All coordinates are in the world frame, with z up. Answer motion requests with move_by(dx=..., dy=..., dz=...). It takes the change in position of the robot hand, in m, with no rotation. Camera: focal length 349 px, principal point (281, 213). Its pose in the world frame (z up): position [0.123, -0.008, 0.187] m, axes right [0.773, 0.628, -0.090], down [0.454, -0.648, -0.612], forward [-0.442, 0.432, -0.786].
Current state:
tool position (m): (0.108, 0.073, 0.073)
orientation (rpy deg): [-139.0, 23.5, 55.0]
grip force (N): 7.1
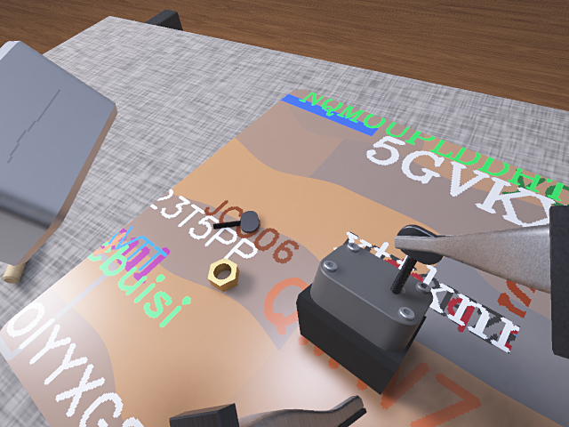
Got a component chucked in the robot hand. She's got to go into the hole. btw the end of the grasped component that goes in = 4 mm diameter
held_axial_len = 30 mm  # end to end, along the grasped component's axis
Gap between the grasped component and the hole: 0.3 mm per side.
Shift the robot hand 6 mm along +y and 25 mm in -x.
move_by(dx=-0.025, dy=0.006, dz=0.000)
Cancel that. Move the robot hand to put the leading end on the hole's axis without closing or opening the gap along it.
move_by(dx=0.001, dy=0.003, dz=-0.002)
